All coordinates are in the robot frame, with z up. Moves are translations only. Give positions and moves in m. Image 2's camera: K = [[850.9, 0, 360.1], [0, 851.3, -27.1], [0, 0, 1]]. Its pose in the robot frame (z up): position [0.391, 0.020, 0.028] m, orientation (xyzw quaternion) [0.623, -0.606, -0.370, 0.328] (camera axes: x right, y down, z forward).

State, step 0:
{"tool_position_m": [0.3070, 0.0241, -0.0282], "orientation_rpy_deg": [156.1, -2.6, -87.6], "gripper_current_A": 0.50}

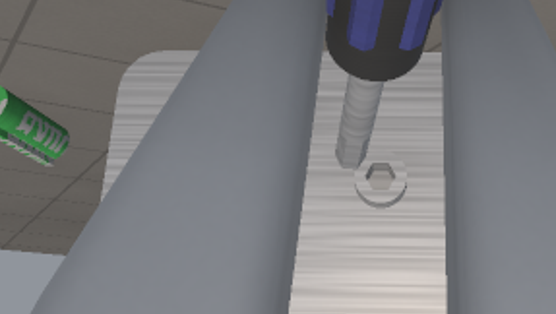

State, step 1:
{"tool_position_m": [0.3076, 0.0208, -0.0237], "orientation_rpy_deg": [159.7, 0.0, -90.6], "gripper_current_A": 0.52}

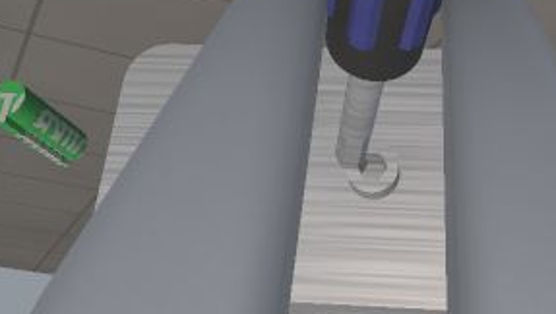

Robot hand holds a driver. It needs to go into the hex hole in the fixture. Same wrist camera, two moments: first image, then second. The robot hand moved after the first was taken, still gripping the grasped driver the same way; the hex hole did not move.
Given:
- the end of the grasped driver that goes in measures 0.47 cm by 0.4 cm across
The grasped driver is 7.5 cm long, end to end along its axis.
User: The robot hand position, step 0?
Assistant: [0.3070, 0.0241, -0.0282]
